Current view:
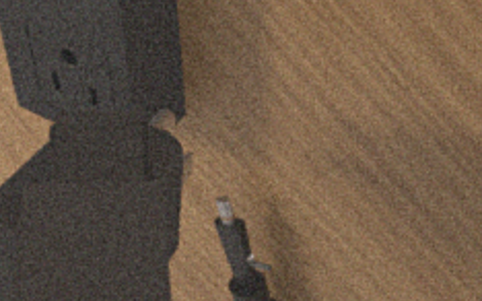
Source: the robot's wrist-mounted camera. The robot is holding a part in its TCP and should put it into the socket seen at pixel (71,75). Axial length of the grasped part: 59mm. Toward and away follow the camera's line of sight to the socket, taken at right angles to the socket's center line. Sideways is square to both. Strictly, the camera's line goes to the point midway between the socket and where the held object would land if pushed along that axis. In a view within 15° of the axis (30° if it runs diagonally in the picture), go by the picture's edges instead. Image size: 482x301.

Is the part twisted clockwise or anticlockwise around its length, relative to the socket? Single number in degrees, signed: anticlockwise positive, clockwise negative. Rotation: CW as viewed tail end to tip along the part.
-1.9

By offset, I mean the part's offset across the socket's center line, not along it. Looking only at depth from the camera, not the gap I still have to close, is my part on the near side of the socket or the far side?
It's on the near side.

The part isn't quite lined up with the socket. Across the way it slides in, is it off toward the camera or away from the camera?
toward

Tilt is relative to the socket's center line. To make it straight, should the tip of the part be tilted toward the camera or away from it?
The tip should be tilted 12.2° toward the camera.

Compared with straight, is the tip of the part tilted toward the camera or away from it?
The tip is tilted 12.2° away from the camera.
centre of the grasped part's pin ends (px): (166, 137)
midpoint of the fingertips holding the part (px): (105, 218)
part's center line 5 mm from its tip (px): (157, 148)
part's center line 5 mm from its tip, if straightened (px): (154, 150)
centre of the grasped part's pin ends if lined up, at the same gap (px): (59, 85)
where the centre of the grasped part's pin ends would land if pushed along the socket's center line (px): (177, 125)
